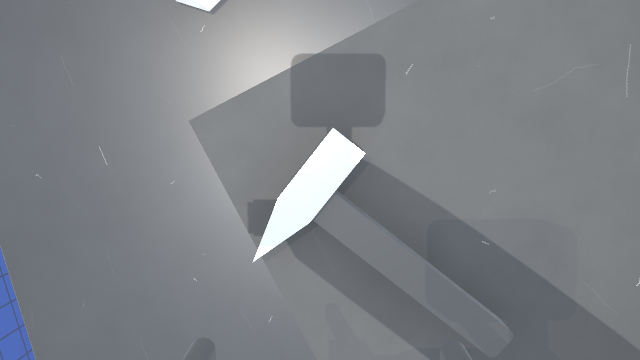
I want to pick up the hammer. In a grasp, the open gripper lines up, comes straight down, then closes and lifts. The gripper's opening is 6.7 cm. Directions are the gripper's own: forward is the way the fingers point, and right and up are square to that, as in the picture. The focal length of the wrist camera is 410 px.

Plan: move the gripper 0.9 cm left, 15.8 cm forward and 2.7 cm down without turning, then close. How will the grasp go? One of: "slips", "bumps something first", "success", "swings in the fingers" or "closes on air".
bumps something first

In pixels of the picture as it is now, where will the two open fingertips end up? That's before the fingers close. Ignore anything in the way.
(265, 265) and (362, 266)
